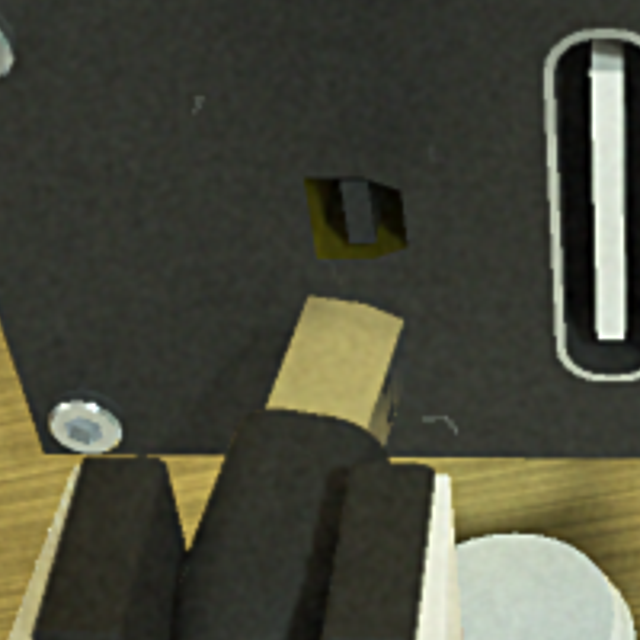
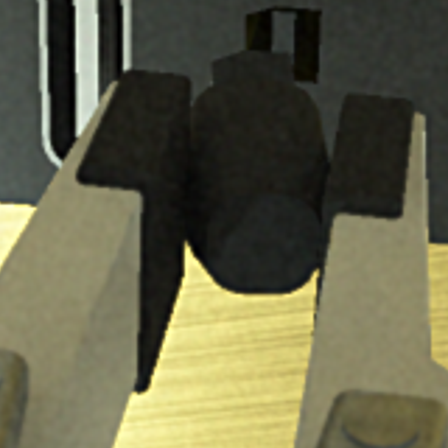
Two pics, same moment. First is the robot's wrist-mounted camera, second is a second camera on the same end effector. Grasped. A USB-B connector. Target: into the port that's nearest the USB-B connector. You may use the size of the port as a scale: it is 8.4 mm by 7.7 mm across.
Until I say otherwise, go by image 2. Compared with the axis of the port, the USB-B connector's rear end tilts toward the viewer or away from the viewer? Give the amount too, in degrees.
9° toward

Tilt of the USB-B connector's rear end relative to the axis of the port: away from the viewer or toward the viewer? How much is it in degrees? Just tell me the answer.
9° toward
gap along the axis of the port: 12 mm
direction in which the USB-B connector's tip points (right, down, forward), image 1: [0.20, -0.81, 0.55]
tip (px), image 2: [248, 89]
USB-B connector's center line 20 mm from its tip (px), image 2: [256, 177]
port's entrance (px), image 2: [282, 44]

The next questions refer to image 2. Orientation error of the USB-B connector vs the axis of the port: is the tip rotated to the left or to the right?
left

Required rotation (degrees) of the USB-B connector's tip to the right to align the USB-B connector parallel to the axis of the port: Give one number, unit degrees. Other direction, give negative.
8
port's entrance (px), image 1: [357, 219]
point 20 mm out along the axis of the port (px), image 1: [326, 390]
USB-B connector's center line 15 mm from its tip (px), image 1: [307, 489]
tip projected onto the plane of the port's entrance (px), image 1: [379, 231]
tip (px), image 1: [362, 334]

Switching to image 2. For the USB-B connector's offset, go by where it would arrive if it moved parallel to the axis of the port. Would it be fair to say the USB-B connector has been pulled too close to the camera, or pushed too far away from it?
pulled

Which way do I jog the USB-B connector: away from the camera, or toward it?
away
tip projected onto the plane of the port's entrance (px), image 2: [266, 31]

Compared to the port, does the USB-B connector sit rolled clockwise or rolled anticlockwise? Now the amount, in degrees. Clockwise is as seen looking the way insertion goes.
1° clockwise
